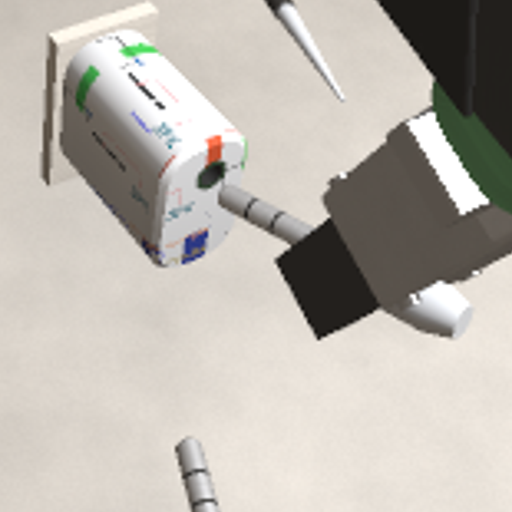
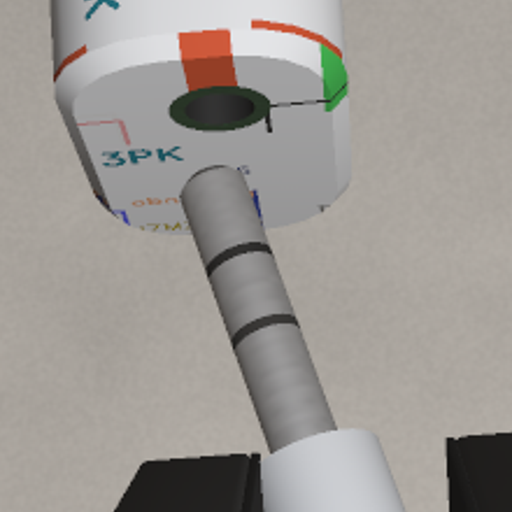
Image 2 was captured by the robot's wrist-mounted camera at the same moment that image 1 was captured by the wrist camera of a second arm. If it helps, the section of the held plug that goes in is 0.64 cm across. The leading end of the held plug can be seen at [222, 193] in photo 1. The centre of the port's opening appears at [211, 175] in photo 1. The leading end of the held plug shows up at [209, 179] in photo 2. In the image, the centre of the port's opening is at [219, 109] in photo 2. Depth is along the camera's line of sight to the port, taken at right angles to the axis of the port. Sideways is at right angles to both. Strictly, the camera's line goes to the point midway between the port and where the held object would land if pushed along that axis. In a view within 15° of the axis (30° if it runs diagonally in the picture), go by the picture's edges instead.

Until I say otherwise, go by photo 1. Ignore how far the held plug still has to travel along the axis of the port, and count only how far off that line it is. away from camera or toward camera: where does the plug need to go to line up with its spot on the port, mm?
away from camera, 1 mm
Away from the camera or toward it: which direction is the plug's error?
Toward the camera.
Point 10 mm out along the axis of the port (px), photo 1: [235, 200]
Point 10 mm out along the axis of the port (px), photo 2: [226, 211]
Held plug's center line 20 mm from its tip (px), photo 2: [276, 366]
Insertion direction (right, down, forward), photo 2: [-0.07, -0.99, 0.12]
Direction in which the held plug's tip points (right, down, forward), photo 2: [-0.32, -0.91, 0.26]
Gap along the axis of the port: 7 mm
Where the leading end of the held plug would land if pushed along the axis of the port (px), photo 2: [204, 110]
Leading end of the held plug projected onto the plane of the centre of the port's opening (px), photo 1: [207, 176]
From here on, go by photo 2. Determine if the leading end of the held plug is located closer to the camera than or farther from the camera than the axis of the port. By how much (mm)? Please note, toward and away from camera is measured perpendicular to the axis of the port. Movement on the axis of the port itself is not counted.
0 mm
